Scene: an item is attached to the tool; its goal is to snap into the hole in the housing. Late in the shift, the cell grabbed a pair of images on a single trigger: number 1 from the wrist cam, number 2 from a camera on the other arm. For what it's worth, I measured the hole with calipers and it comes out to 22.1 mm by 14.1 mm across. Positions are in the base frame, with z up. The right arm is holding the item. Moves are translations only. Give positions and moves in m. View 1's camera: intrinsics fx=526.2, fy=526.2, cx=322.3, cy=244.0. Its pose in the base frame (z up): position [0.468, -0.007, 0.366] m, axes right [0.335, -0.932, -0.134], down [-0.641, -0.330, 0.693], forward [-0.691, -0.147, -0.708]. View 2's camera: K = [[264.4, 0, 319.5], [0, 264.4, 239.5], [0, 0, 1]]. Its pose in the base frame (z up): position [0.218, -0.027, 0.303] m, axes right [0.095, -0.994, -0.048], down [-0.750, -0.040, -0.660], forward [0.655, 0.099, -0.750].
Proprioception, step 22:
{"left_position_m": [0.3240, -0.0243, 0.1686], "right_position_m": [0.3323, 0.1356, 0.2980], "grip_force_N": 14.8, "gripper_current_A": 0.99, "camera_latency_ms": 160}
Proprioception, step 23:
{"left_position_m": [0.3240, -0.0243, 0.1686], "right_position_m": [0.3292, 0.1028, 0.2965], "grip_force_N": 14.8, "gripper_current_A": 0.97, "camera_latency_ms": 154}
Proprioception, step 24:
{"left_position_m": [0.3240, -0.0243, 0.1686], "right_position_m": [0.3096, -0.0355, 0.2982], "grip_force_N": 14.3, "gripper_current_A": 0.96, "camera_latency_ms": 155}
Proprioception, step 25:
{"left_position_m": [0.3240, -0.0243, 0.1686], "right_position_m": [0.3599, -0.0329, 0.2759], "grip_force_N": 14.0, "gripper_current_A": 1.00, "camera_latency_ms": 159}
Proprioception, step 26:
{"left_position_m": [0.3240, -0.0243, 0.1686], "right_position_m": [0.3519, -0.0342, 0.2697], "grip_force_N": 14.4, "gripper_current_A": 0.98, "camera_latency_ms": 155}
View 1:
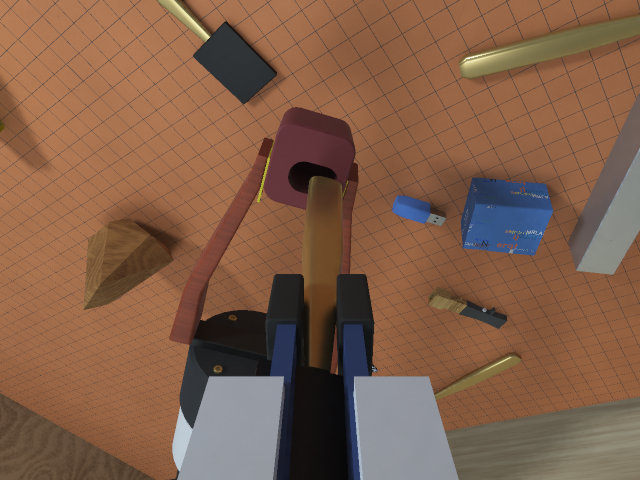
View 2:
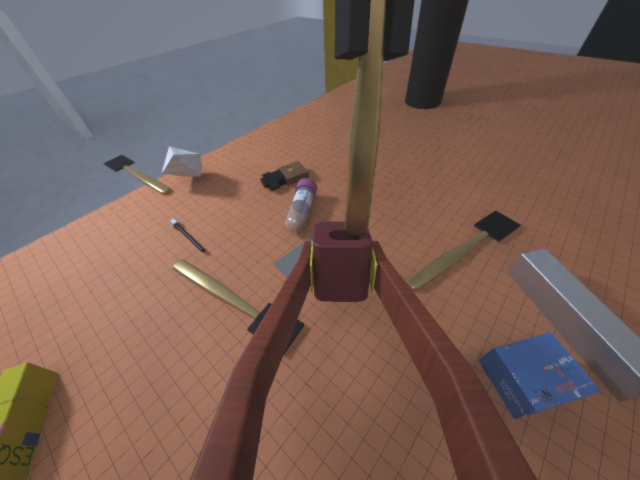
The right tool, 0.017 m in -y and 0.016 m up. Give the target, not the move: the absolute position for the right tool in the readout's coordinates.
[0.3519, -0.0512, 0.2857]
